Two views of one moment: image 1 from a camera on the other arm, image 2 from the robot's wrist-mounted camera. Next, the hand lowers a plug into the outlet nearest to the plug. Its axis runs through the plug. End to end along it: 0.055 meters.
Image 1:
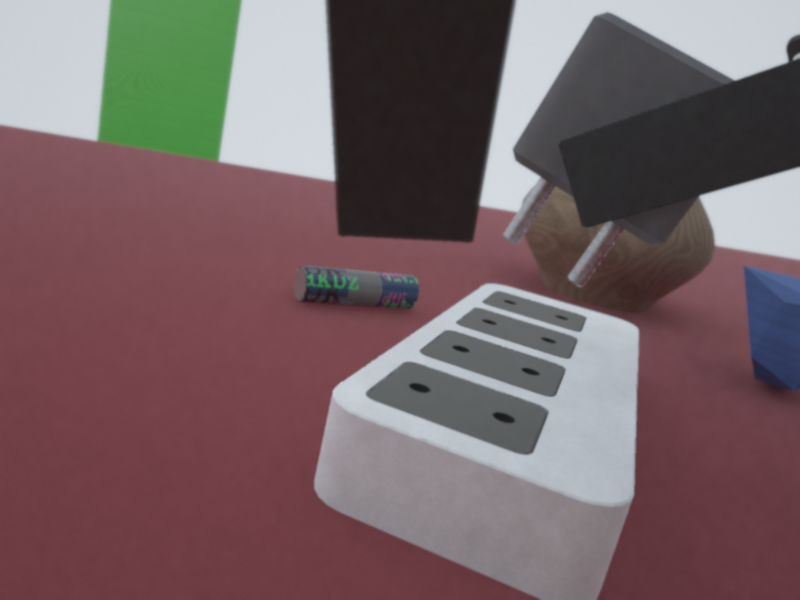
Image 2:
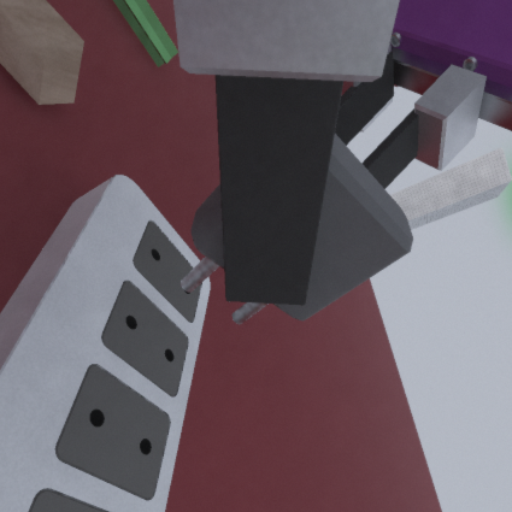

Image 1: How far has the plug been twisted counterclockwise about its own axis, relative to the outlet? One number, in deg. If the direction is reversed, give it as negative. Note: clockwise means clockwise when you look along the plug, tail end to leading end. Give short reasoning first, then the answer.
Across its leading end, its midline runs from (502, 235) to (581, 287)
Matched to the outlet, that would run from (502, 235) to (581, 287)
So it's rolled about 0°
Answer: 0
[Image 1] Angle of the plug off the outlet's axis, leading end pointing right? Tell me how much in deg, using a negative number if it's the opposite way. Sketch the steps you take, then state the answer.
Leading end at (541, 261)
50 mm back along its center line: (668, 75)
If it were straight, that would be at (600, 52)
The difference has a component of 71.0 px right
At about 4.6 px/mm, that's 71.0 / 4.6 = 15.4 mm
Its tail end leans asin(15.4 / 50) = 18° that way, so its leading end points left
Answer: -18
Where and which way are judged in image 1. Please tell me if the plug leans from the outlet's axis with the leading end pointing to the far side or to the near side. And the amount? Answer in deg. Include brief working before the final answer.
If it were straight, the plug would be seen about 81° from end-on
It's seen about 79° from end-on
Its tail end leans 81 - 79 = 2° to the near side, so its leading end points to the far side
Answer: 2° to the far side
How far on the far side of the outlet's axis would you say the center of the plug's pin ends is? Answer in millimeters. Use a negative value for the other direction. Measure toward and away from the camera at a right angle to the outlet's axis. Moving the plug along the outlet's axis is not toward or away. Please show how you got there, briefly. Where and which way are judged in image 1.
Image 1: leading end at (541, 261), outlet at (495, 360)
Image 2: leading end at (212, 303), outlet at (151, 339)
Let g be the gap along the axis, d the offset away from image 1's camera, and s the offset to the right in image 1
s ≈ 4.7 mm
In image 1 it looks 26.7 mm out along the axis: 0.95 g + 0.31 d = 26.7
In image 2 it looks -3.9 mm across the axis (down is positive): 0.72 d - 0.69 s = -3.9
Solving: g = 28.4 mm, d = -0.9 mm
Answer: -0.9
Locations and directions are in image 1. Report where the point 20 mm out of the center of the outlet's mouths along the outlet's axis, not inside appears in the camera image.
(514, 287)
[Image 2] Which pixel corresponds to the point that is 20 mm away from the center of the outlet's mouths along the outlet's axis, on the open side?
(198, 322)
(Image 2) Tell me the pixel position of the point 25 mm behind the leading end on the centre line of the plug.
(269, 255)
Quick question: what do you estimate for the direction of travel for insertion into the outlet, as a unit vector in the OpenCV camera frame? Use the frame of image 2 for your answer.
[-0.87, 0.27, 0.42]
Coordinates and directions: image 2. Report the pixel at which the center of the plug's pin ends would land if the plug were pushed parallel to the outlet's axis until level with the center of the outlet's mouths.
(141, 330)
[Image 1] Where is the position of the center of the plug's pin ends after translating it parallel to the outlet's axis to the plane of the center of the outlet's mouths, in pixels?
(512, 366)
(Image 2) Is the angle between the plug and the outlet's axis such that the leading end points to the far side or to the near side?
far side
